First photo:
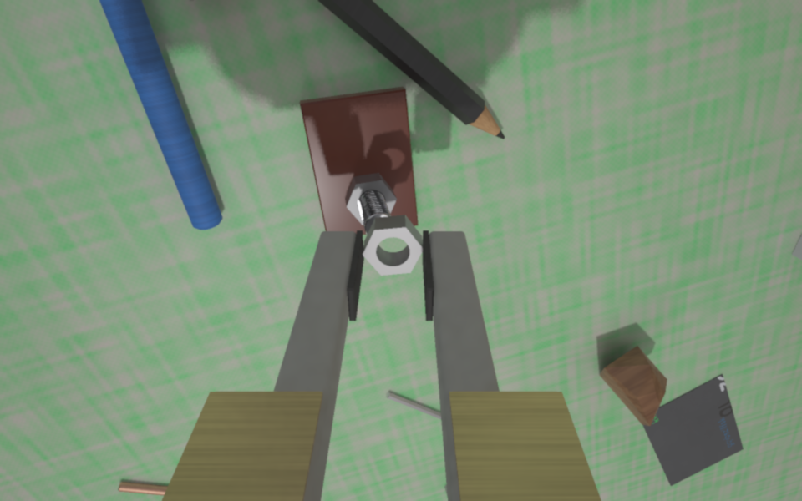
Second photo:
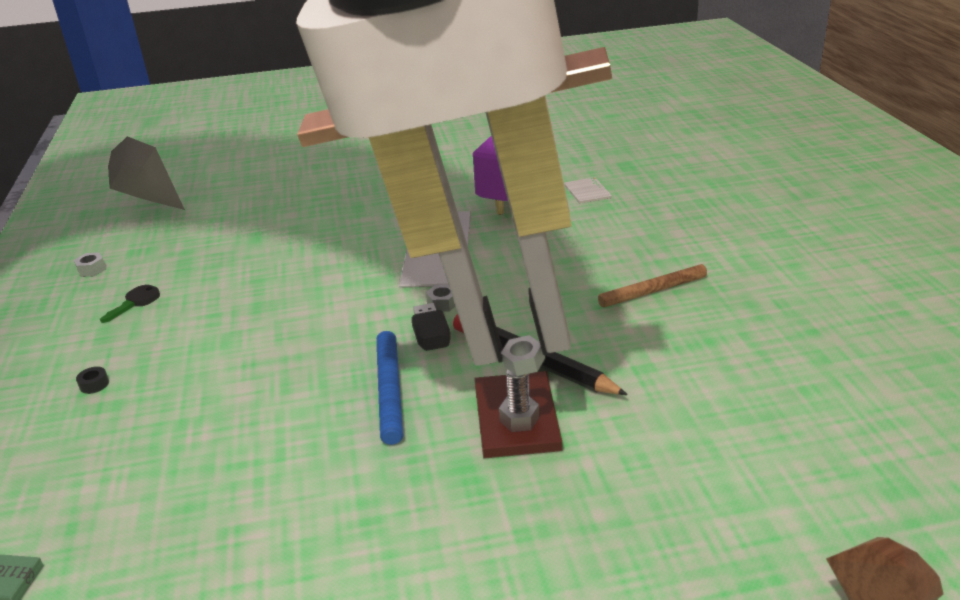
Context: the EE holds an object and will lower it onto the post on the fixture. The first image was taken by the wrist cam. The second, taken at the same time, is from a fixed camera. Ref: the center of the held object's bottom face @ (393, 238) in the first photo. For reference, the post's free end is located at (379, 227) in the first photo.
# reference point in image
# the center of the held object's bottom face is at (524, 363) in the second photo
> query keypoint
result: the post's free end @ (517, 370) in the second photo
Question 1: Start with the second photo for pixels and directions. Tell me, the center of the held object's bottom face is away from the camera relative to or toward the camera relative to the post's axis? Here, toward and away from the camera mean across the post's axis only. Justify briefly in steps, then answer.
The second photo: leading end at (524, 363), post at (517, 370)
The first photo: leading end at (393, 238), post at (379, 227)
Let g be the gap along the axis, d the offset away from the second photo's camera, and s the offset to the right in the second photo
s ≈ 3.5 mm
In the second photo it looks 3.2 mm out along the axis: 0.79 g + 0.61 d = 3.2
In the first photo it looks 4.7 mm out along the axis: 0.44 g - 0.87 d + 0.22 s = 4.7
Solving: g = 5.4 mm, d = -1.8 mm
So: toward
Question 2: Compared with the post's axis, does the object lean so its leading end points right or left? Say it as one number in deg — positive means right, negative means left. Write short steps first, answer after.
Leading end at (524, 363)
10 mm back along its center line: (520, 345)
If it were straight, that would be at (524, 344)
The difference has a component of 3.7 px left
At about 2.28 px/mm, that's 3.7 / 2.28 = 1.6 mm
Its tail end leans asin(1.6 / 10) = 9° that way, so its leading end points right
So: 9
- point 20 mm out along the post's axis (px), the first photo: (389, 256)
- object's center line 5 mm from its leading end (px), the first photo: (393, 246)
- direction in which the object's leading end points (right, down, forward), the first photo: [-0.02, -0.52, 0.85]
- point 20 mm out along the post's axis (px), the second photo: (515, 334)
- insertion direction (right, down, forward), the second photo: [0.05, 0.84, 0.54]
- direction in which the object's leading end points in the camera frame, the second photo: [0.21, 0.80, 0.57]
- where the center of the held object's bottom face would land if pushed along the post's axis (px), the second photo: (525, 372)
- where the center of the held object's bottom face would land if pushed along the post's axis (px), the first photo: (390, 231)
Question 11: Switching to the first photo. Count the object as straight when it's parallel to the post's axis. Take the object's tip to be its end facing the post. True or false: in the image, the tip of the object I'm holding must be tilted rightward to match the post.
False
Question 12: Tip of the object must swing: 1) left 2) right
1
